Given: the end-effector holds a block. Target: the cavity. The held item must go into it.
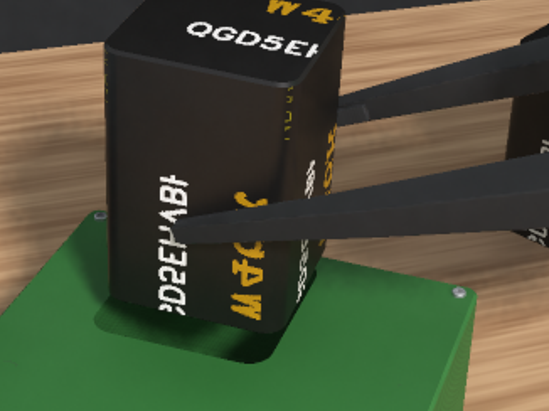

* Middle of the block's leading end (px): (220, 268)
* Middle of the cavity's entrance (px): (208, 295)
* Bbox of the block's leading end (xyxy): [105, 207, 326, 337]
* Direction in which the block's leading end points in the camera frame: [-0.08, 0.81, 0.58]
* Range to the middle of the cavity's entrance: 42.7 cm
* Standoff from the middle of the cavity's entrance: 12 mm
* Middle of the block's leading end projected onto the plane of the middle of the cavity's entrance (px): (220, 300)
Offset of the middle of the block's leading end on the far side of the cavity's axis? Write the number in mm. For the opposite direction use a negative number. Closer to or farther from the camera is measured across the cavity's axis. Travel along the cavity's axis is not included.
-3
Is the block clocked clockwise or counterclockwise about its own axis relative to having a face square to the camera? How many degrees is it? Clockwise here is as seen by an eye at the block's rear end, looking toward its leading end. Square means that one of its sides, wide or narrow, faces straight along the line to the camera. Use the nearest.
Clockwise, 18°
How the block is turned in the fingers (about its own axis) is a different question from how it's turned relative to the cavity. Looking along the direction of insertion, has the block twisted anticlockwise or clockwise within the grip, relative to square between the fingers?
anticlockwise
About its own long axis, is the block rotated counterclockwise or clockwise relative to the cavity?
Counterclockwise
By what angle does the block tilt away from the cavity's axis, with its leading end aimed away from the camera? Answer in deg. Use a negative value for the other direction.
1
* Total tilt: 2°
